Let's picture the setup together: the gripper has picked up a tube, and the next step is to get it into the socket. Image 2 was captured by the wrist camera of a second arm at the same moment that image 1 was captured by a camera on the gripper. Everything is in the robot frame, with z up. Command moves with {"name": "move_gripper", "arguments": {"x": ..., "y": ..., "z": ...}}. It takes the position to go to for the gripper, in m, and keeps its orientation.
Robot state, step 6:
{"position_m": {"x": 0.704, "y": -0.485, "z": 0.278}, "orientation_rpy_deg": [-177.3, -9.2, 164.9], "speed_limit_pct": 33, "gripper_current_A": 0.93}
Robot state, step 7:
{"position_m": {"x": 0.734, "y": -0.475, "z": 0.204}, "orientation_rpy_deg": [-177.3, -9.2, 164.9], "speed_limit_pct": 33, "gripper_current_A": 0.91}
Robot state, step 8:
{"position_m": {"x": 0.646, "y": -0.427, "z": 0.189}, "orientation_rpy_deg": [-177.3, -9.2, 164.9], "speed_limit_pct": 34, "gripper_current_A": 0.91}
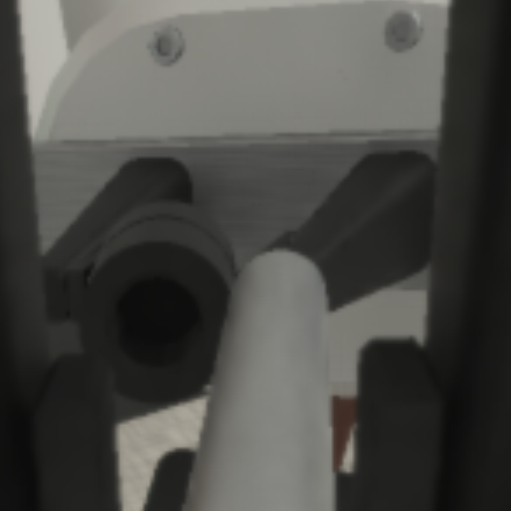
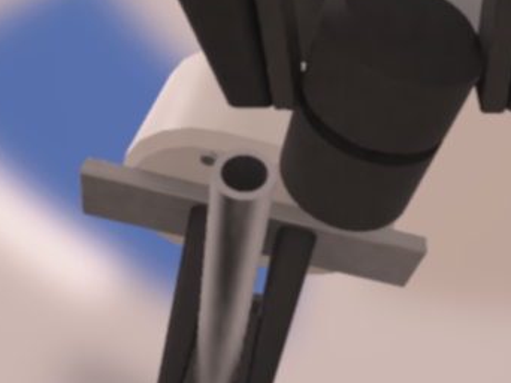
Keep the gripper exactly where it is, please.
{"name": "move_gripper", "arguments": {"x": 0.646, "y": -0.427, "z": 0.189}}
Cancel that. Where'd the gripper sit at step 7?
{"x": 0.734, "y": -0.475, "z": 0.204}
